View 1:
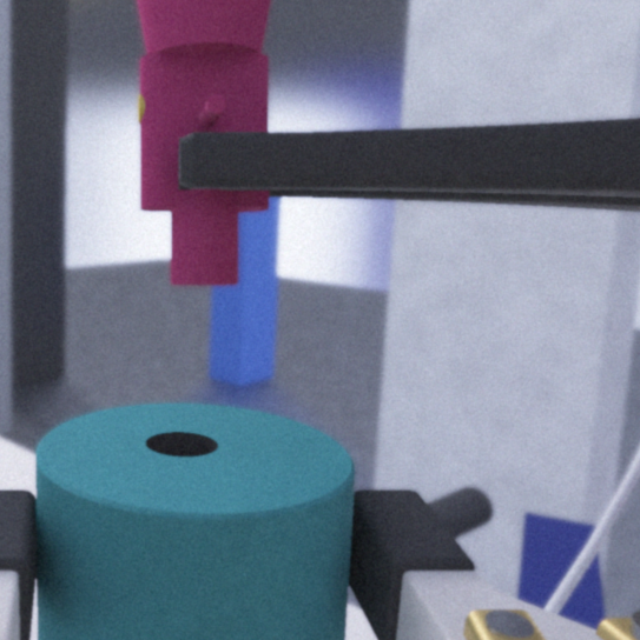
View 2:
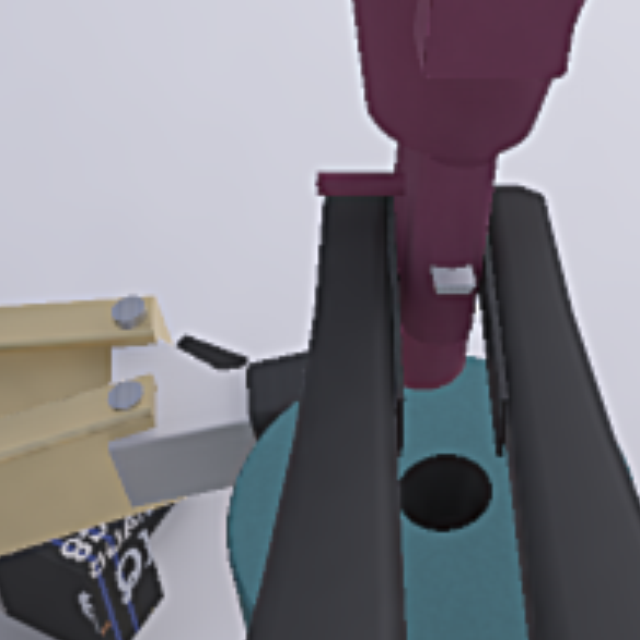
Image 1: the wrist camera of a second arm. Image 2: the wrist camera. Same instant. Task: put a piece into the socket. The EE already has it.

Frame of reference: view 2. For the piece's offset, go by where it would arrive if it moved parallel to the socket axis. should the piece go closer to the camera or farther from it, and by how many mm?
farther from the camera, 2.5 mm
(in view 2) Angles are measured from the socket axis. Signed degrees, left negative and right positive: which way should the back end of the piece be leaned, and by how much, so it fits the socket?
-11°
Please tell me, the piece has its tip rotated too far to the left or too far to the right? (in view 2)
Too far to the left.
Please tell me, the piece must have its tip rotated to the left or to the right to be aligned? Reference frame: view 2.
To the right.
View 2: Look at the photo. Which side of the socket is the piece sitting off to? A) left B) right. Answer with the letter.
A
